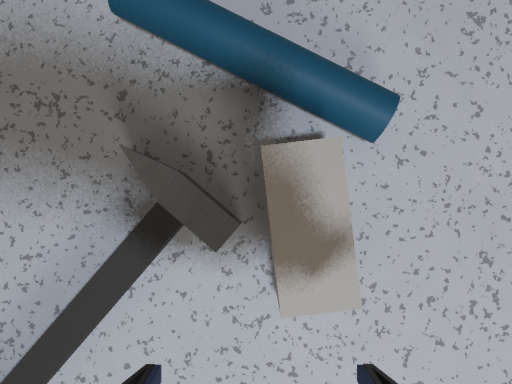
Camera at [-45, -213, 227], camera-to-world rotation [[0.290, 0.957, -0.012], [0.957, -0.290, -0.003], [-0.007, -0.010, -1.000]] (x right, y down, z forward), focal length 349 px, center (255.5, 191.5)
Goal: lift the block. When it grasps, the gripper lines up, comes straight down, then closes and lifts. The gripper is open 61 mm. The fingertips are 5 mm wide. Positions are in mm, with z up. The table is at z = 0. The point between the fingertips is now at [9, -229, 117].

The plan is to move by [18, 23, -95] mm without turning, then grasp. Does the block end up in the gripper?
No

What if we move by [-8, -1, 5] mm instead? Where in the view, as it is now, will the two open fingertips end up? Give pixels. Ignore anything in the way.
[147, 355] and [350, 355]

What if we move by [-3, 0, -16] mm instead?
[172, 340] and [342, 340]
